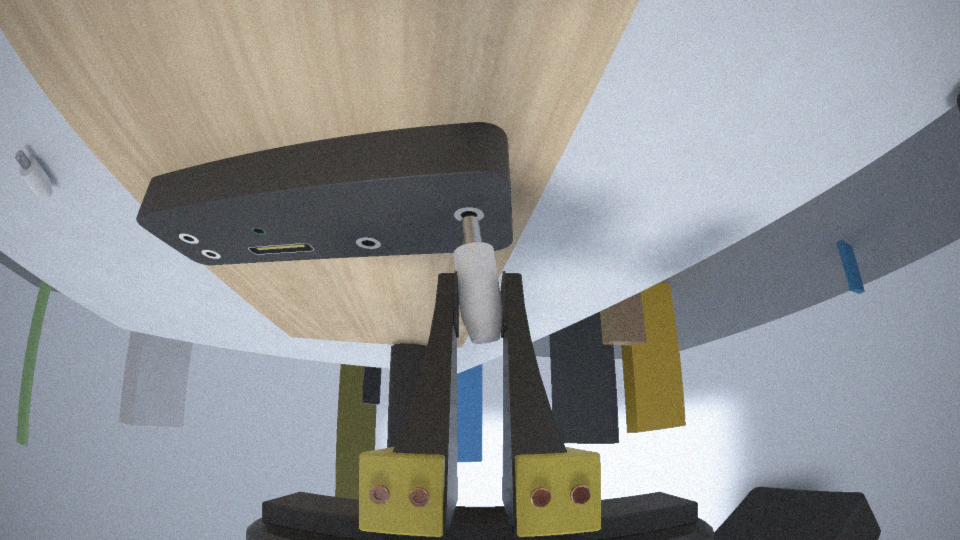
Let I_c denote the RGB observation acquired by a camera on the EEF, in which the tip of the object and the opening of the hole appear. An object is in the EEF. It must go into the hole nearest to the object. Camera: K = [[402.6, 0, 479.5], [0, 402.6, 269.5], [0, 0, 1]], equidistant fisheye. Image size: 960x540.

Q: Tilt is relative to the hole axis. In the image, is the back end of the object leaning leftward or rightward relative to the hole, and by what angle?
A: Rightward, 8°

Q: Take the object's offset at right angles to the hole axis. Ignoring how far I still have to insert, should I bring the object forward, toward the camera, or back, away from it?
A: I should bring it back.

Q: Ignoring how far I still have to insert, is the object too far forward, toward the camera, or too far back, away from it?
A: It's too far forward.

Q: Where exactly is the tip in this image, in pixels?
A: (468, 218)

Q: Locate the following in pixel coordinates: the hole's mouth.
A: (469, 215)

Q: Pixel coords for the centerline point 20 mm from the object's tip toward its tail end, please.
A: (477, 280)

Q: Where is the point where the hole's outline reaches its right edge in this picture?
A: (477, 215)

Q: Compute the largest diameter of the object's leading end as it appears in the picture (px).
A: 13

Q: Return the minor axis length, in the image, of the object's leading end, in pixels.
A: 6

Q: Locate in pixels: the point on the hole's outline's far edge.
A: (468, 219)

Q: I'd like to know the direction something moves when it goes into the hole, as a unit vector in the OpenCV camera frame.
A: [0.00, -0.93, 0.38]

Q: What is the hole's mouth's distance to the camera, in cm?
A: 14.0 cm

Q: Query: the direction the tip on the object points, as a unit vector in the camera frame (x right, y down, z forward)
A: [-0.13, -0.92, 0.38]

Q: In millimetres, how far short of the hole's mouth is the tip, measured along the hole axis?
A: 11 mm

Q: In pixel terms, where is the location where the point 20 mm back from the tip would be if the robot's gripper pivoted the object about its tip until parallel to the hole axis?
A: (468, 281)

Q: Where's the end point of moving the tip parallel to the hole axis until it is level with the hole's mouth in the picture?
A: (469, 189)

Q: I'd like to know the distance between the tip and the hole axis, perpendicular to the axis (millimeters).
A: 16
